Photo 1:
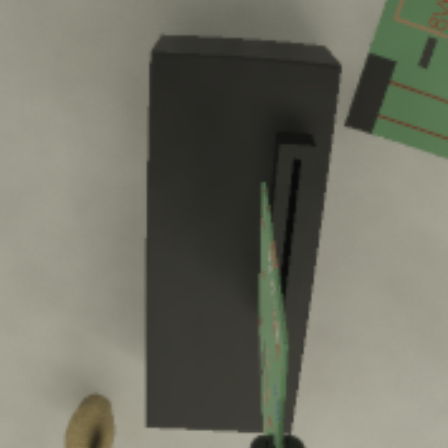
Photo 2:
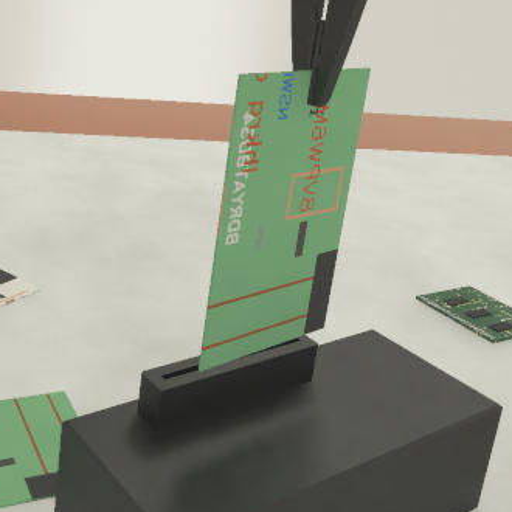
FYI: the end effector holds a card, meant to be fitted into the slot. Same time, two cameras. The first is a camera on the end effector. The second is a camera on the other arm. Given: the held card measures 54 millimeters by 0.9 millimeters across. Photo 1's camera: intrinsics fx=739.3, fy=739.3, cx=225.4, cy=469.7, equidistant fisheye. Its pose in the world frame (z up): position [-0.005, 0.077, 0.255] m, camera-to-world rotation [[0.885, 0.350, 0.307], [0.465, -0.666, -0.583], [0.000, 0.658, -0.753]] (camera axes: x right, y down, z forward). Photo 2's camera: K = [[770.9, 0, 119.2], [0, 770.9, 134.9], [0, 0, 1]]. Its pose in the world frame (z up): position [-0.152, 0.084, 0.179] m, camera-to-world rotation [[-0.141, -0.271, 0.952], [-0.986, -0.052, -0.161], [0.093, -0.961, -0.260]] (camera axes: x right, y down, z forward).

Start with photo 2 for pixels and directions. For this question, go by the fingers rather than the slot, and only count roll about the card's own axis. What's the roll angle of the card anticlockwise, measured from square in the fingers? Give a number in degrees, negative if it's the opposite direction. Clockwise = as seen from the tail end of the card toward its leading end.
0
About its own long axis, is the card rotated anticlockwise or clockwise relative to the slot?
Anticlockwise
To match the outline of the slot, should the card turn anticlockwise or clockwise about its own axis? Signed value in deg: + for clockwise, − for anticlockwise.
4
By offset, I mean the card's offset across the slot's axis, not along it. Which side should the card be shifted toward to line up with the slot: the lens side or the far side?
the far side
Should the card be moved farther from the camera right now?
Yes
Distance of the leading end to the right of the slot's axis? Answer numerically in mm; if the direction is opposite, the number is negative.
8.7
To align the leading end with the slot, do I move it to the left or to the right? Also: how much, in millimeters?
8.7 mm left
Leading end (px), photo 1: (261, 269)
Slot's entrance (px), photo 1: (287, 247)
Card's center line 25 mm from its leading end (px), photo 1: (265, 310)
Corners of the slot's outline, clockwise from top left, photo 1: (293, 158), (301, 159), (281, 327), (274, 327)
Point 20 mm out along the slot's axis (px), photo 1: (292, 277)
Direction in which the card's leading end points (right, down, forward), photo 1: [0.00, -0.66, 0.75]
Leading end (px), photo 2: (265, 348)
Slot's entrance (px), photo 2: (234, 357)
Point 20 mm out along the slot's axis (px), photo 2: (243, 298)
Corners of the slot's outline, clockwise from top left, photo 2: (160, 375), (295, 337), (300, 340), (165, 379)
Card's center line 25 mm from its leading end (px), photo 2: (277, 272)
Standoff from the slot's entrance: 6.1 mm
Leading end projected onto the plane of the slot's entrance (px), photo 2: (262, 365)
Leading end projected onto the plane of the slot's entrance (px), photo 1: (260, 260)
